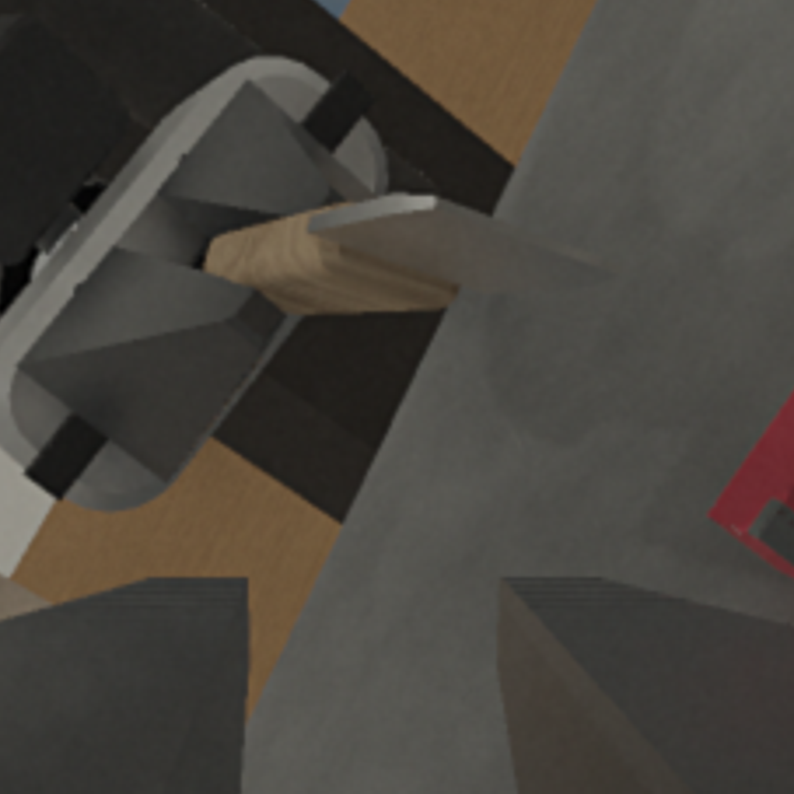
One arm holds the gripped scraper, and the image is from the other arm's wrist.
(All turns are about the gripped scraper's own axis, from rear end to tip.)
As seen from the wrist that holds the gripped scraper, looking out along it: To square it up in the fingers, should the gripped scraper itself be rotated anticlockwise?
yes
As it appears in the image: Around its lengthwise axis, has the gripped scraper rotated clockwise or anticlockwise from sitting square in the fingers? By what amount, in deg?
23° anticlockwise
